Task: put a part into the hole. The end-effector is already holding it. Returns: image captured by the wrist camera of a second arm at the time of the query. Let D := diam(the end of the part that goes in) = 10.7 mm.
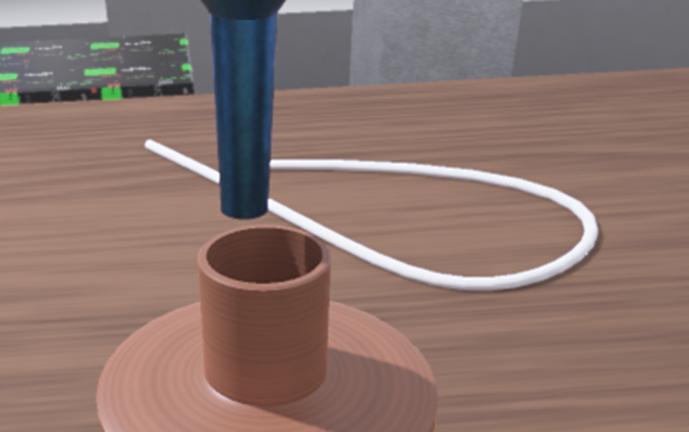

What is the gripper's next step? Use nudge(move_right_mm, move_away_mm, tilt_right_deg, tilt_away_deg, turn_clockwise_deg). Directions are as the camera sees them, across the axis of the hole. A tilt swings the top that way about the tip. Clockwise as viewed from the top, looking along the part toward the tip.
nudge(3.3, -6.3, -1, 0, 0)
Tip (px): [244, 209]
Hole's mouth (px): [264, 253]
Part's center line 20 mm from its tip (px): [244, 98]
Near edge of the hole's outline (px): [265, 283]
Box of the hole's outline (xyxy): [206, 227, 322, 283]
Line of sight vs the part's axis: 64.5°
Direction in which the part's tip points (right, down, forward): [0.01, 0.84, 0.54]
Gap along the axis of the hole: 5.6 mm
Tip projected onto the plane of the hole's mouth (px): [245, 237]
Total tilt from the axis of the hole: 1.0°
